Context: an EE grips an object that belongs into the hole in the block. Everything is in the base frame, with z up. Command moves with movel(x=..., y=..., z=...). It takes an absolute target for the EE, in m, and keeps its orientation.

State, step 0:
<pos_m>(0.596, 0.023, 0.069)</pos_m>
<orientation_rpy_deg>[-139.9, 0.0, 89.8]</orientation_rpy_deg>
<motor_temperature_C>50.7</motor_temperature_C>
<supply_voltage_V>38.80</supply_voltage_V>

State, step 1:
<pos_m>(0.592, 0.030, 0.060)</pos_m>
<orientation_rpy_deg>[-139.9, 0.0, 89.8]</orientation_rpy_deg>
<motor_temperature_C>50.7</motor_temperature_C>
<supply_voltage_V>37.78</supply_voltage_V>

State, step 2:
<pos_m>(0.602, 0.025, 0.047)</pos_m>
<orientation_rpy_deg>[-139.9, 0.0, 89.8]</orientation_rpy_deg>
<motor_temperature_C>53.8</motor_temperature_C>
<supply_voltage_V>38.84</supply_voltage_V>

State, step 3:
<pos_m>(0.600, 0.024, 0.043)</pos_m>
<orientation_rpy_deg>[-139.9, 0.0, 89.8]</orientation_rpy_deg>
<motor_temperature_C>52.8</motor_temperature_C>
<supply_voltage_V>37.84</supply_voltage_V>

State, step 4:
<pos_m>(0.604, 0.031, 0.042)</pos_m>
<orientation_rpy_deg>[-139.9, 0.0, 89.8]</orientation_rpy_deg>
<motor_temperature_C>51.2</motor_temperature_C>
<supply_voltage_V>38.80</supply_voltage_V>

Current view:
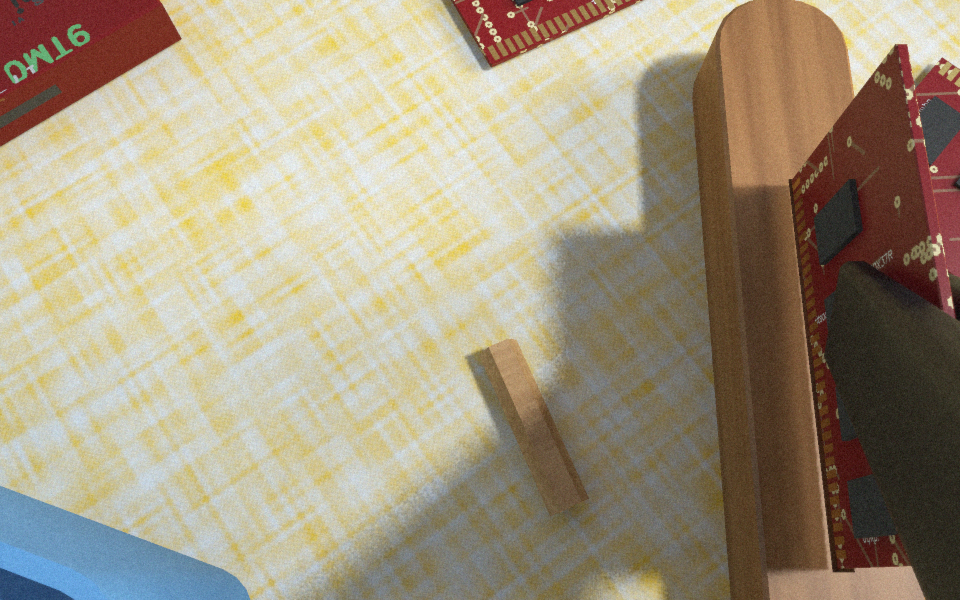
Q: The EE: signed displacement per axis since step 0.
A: (0.008, 0.008, -0.027)

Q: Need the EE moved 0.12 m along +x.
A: movel(x=0.724, y=0.031, z=0.042)

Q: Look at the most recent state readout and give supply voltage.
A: 38.80 V

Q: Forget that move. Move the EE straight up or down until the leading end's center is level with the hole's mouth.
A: movel(x=0.604, y=0.031, z=0.040)
